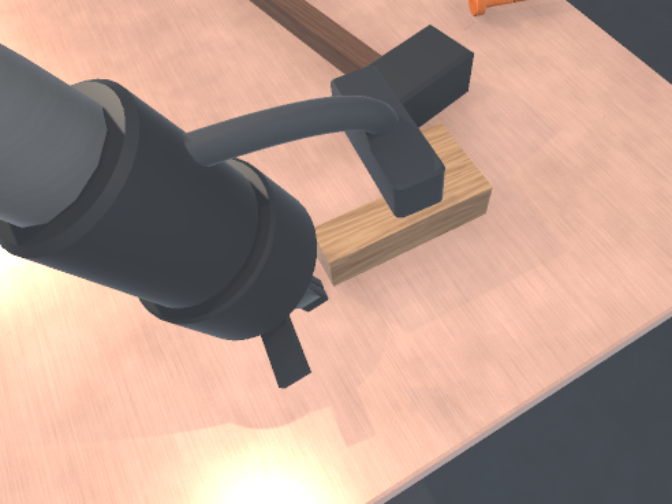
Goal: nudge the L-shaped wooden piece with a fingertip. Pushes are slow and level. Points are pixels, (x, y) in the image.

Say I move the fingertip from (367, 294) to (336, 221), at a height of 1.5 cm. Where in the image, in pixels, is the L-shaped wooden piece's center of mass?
(410, 206)

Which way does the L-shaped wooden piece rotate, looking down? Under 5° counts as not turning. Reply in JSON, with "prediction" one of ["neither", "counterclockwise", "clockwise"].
{"prediction": "clockwise"}
